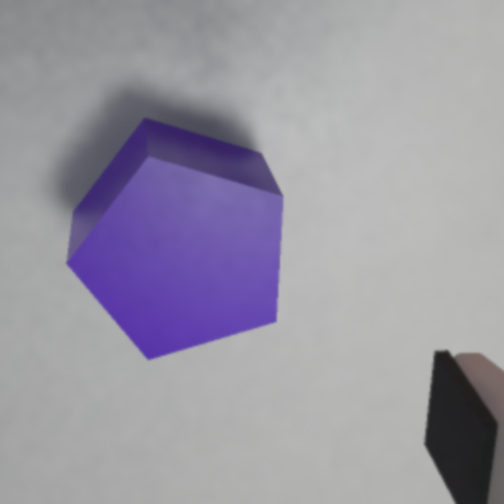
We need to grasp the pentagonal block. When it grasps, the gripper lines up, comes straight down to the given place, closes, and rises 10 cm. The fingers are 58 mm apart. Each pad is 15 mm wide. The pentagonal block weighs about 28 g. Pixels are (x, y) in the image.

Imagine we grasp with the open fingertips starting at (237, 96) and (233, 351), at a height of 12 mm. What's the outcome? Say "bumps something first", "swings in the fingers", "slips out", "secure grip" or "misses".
secure grip
